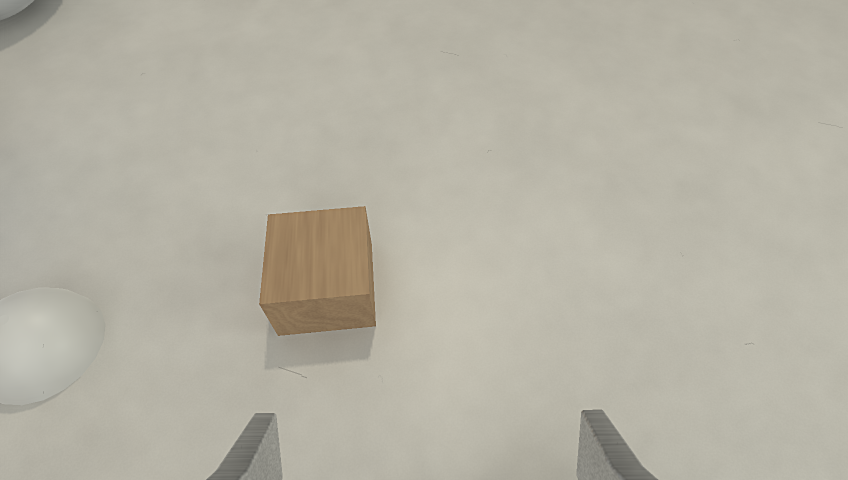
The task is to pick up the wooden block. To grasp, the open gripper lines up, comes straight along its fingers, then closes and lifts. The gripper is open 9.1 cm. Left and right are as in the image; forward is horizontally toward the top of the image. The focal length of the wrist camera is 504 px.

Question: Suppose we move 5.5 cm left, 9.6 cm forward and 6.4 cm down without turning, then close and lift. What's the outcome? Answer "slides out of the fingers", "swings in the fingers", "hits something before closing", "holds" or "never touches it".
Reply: holds

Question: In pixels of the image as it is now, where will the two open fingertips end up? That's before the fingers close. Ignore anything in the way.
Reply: [234, 280] and [409, 279]

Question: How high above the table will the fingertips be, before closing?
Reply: 1.6 cm
